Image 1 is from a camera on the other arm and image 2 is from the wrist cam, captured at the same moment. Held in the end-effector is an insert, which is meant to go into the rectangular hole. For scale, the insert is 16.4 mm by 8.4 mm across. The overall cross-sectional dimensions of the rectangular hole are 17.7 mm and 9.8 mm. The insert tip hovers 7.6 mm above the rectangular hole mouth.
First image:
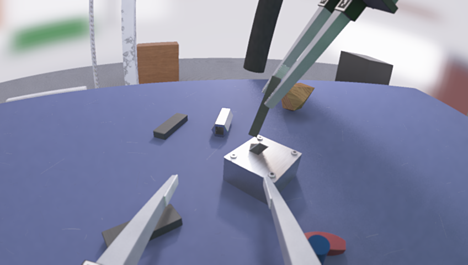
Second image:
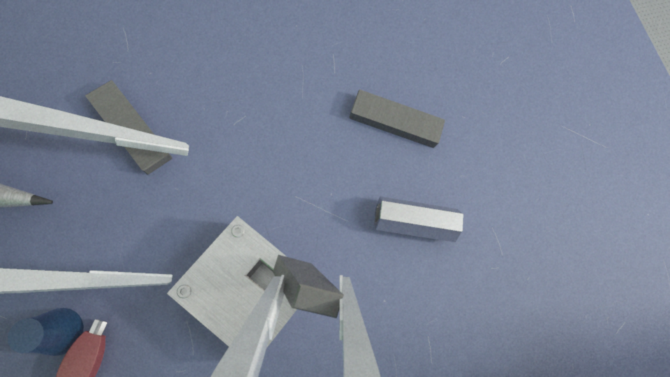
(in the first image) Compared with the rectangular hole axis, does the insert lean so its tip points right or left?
left
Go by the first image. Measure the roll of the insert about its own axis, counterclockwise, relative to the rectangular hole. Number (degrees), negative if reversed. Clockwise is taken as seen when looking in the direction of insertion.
24
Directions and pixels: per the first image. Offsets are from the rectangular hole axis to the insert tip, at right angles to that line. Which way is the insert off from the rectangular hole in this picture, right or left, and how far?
Left, 6.7 mm
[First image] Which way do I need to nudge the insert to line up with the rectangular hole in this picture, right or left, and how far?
Right, 6.7 mm
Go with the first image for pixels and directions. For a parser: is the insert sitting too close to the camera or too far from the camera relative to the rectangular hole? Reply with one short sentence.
It is too far from the camera.
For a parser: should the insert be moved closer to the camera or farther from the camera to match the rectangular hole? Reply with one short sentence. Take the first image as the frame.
It should be moved closer to the camera.
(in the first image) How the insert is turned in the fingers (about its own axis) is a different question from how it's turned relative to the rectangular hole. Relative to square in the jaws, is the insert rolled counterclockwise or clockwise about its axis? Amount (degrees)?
clockwise, 17°
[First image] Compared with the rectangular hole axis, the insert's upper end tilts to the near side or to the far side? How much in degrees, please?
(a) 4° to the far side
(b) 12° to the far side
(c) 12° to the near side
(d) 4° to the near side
b
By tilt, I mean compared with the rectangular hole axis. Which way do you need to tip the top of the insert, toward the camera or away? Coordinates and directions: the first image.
toward
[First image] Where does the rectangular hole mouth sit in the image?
[258, 148]
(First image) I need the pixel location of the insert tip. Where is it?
[253, 134]
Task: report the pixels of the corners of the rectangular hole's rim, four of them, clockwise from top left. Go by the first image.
[248, 150], [259, 142], [268, 146], [258, 154]
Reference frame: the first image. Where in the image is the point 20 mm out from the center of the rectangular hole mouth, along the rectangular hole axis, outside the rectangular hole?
[261, 128]
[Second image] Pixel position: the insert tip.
[292, 267]
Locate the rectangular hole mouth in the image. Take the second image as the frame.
[267, 278]
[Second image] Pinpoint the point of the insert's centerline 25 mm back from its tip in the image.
[301, 280]
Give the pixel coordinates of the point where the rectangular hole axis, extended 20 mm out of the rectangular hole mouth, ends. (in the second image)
[264, 276]
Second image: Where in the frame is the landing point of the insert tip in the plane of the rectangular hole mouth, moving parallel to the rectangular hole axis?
[291, 268]
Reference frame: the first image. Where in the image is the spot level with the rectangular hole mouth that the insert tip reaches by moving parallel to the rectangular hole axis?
[252, 141]
